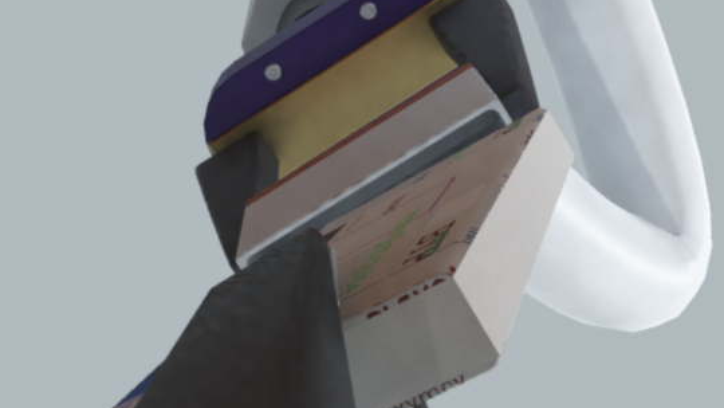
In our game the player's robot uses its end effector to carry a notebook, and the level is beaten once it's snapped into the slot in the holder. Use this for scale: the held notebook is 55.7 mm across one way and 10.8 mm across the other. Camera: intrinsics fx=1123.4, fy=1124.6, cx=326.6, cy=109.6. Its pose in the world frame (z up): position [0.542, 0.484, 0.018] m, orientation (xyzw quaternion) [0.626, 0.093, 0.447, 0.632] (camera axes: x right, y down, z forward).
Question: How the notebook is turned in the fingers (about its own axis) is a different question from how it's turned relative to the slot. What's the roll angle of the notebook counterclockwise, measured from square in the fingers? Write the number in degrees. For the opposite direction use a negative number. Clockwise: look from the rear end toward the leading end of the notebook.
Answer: 1.3

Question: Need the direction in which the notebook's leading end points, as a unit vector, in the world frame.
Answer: [0.89, -0.43, 0.15]

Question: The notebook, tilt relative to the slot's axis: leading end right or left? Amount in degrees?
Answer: 16.6 degrees right

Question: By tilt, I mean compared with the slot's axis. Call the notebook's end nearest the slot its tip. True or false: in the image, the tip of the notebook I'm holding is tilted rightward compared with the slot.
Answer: True

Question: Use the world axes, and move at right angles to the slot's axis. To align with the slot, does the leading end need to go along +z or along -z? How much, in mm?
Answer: 2 mm +z

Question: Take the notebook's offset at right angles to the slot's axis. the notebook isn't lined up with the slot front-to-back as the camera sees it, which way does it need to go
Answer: back, away from the camera

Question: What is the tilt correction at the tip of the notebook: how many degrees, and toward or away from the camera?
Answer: 6.0° toward the camera
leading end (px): (422, 206)
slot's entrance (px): (382, 208)
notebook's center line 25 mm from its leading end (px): (388, 249)
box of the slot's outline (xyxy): [242, 105, 525, 307]
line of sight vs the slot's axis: 17.9 degrees
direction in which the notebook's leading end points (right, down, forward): [0.29, -0.18, 0.94]
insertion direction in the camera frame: [-0.01, -0.22, 0.98]
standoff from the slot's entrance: 15 mm
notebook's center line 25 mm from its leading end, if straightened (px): (437, 255)
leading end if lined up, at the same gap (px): (387, 233)
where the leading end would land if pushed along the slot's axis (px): (414, 183)
